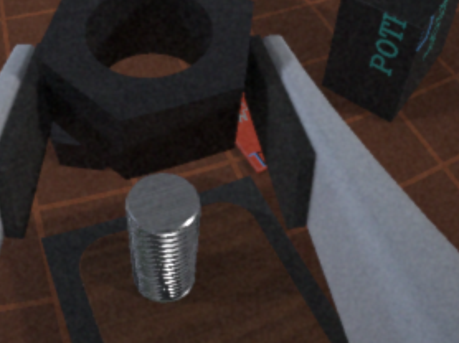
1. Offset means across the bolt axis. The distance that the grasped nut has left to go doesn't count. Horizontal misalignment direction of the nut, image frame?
left
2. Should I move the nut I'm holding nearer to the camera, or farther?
I should move it farther.
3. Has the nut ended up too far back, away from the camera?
No
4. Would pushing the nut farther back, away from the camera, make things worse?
No
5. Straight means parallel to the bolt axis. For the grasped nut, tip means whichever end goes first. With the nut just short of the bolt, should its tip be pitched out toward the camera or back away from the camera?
Out toward the camera
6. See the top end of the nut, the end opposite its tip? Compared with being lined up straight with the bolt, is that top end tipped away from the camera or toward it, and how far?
Toward the camera, 3 degrees.
